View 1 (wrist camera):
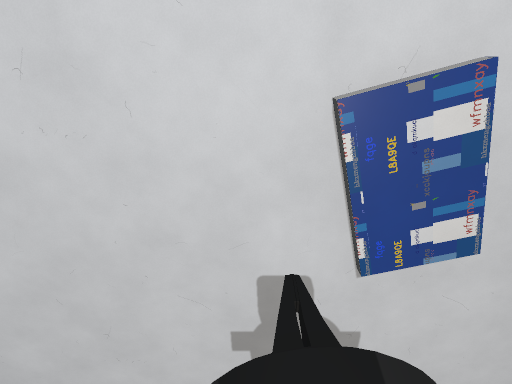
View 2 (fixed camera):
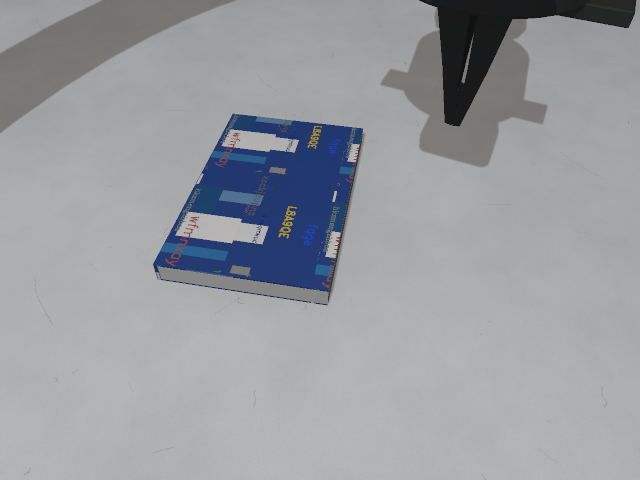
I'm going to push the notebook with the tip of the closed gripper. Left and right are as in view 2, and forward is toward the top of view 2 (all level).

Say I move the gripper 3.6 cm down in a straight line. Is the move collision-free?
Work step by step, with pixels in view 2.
Path of the gripper's tip: (453, 121) to (440, 179)
Height above the table: 5.8 cm to 2.1 cm
Nothing is in the way.
Answer: Yes.
